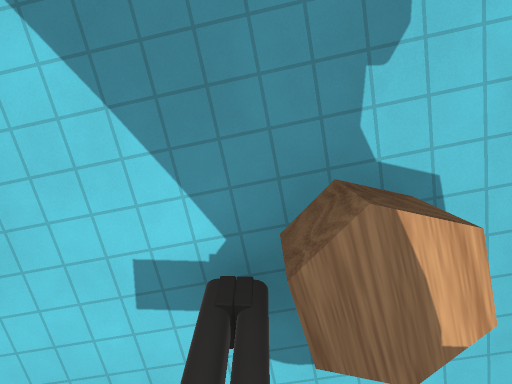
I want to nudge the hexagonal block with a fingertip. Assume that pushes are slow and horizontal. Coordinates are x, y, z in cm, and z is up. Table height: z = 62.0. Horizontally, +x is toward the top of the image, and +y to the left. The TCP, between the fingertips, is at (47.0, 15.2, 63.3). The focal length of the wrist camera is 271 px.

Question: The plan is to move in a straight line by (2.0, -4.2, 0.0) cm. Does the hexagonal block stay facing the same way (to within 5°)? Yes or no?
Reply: No
